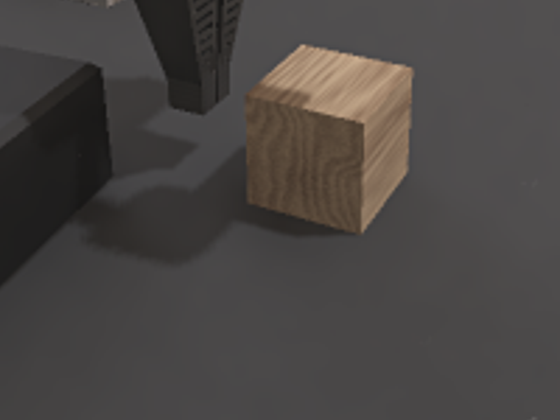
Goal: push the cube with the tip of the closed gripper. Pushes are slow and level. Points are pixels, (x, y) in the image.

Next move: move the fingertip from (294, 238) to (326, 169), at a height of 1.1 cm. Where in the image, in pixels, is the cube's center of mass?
(330, 135)

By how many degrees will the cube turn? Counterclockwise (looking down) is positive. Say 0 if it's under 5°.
0
